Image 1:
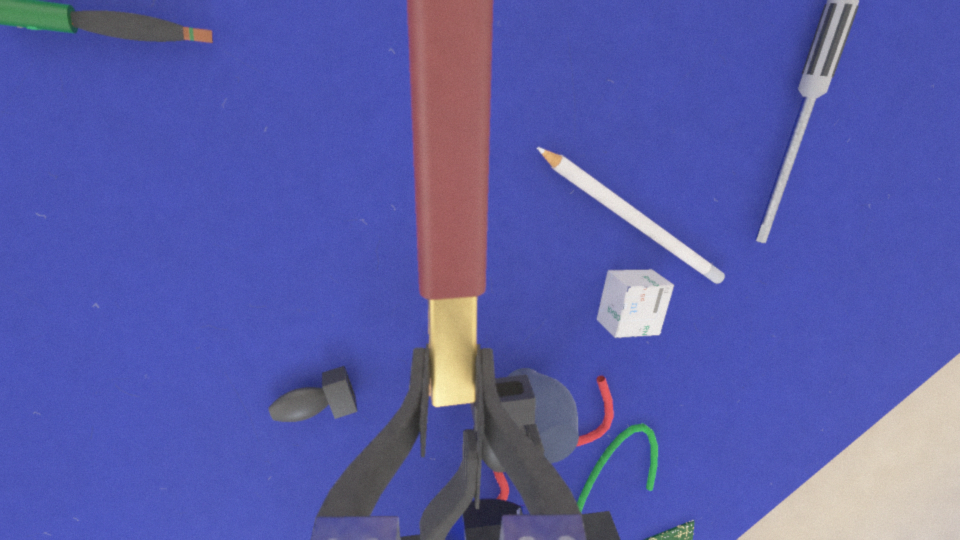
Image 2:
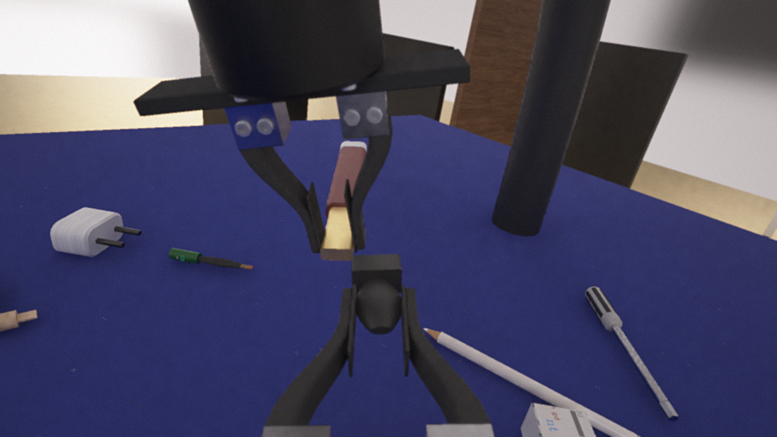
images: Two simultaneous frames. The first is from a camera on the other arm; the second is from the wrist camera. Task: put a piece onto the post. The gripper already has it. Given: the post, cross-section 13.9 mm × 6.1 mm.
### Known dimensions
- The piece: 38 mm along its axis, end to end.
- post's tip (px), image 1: (453, 398)
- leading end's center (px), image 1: (501, 389)
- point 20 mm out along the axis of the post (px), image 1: (453, 444)
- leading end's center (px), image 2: (375, 266)
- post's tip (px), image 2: (336, 254)
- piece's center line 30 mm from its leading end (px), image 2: (379, 314)
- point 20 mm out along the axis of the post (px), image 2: (332, 283)
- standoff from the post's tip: 2.3 mm
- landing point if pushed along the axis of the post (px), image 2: (375, 263)
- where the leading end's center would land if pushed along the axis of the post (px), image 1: (502, 384)
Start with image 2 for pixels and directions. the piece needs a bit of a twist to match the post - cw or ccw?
cw
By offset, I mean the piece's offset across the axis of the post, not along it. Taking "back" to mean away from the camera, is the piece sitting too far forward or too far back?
too far back
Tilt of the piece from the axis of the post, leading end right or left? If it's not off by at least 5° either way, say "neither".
neither
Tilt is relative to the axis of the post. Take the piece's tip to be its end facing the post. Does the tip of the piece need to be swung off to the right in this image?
Yes.
